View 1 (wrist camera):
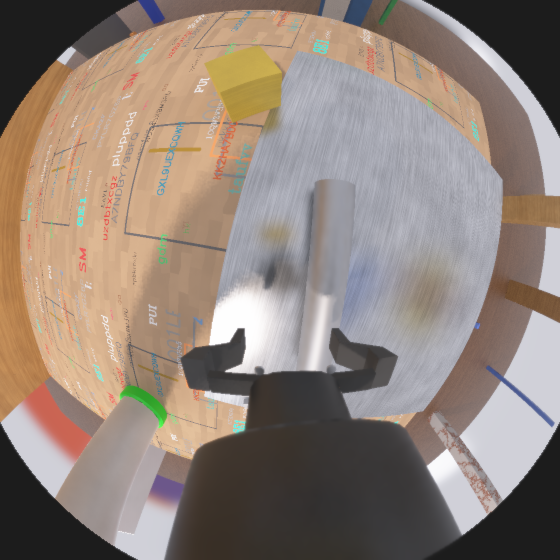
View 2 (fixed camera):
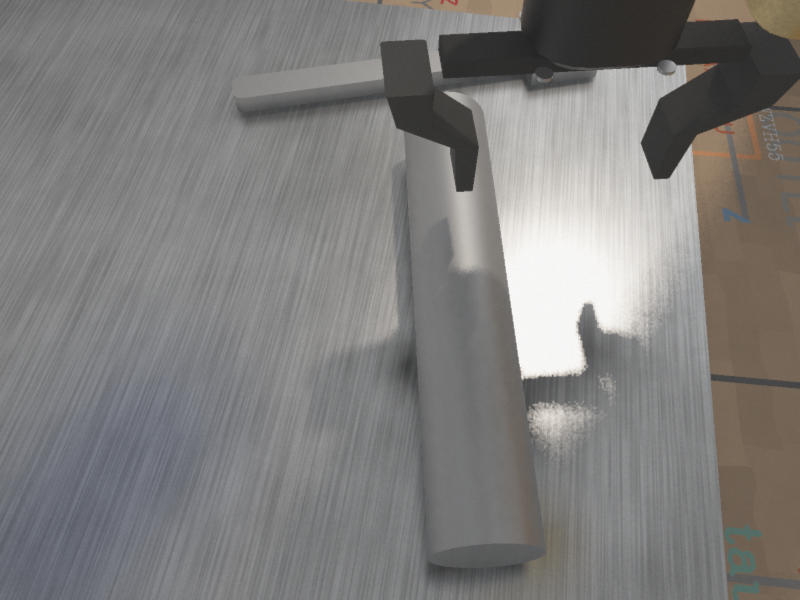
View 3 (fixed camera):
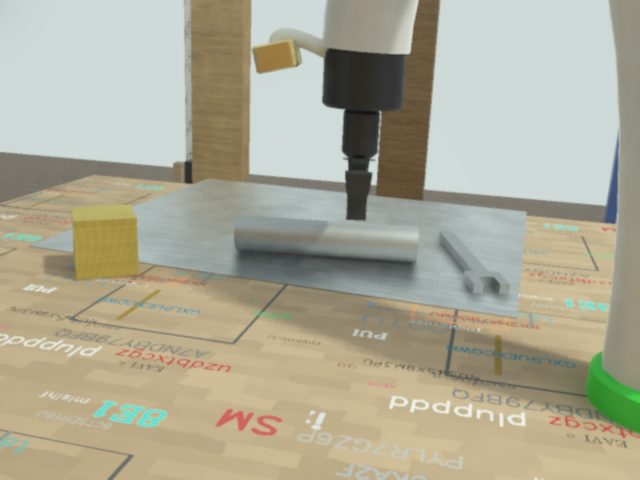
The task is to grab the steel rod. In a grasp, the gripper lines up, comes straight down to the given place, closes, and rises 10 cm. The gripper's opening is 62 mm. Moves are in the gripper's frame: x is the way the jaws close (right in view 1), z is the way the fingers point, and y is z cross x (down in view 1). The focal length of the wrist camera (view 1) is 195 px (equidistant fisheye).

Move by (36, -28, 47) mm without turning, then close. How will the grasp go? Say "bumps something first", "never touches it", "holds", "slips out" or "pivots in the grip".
holds

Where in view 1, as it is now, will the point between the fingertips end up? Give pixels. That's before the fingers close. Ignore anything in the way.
(325, 285)

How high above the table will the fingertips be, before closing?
9 mm

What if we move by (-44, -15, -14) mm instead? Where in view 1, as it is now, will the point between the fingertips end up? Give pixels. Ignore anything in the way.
(221, 326)

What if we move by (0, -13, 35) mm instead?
(286, 305)

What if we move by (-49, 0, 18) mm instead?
(227, 326)

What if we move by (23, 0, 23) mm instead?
(314, 325)

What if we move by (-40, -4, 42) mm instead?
(242, 311)

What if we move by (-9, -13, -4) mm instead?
(275, 326)

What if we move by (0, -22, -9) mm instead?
(290, 317)
